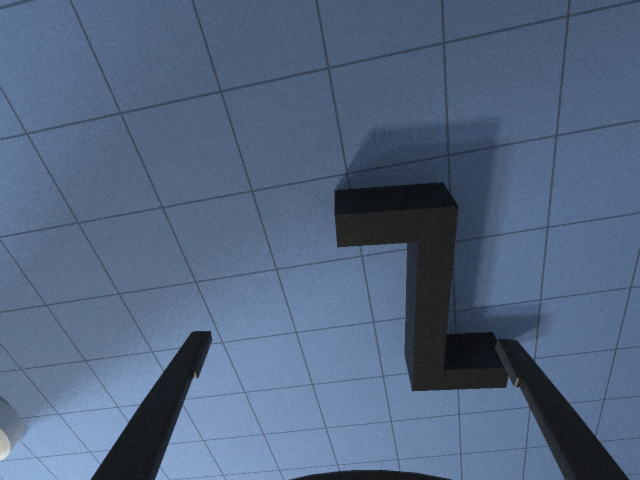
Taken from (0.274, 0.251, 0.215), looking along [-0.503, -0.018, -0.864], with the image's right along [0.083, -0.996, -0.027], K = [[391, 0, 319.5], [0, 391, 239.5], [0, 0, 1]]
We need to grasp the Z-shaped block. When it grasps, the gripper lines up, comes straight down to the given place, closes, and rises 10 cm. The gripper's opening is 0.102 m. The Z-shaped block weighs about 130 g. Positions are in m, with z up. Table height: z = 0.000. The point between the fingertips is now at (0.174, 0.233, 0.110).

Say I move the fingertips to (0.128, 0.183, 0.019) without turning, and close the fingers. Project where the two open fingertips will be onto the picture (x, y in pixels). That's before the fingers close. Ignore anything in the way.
(334, 291) and (499, 295)

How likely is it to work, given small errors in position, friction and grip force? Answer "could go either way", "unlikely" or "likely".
likely

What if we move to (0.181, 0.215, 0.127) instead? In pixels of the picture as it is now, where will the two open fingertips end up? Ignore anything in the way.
(252, 359) and (578, 368)

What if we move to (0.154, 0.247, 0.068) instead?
(208, 300) and (421, 305)

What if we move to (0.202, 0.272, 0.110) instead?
(87, 261) and (403, 268)

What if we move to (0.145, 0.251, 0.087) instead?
(190, 341) and (417, 347)

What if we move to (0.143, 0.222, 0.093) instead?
(251, 358) and (484, 365)

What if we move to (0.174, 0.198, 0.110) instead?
(307, 342) and (591, 350)

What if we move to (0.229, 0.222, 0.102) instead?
(246, 187) and (579, 194)

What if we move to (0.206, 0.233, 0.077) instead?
(230, 214) and (490, 219)
